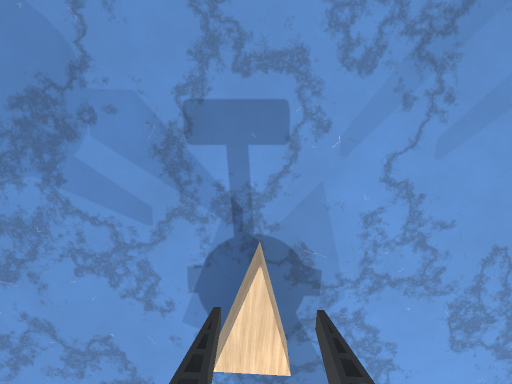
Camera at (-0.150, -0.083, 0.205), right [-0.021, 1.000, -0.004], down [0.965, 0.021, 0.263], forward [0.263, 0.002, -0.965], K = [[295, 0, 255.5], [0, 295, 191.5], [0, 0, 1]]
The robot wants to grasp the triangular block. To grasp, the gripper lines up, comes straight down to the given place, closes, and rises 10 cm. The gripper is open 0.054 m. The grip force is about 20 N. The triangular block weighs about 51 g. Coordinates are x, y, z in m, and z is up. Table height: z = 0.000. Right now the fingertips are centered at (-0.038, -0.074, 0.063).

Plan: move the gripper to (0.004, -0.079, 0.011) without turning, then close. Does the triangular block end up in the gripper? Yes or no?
Yes

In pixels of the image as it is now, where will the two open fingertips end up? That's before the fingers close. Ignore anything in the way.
(223, 318) and (293, 320)

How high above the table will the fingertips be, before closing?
0.011 m

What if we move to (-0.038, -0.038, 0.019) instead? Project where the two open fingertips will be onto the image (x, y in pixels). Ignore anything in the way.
(278, 276) and (354, 278)

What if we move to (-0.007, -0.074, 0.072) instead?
(219, 373) and (315, 376)
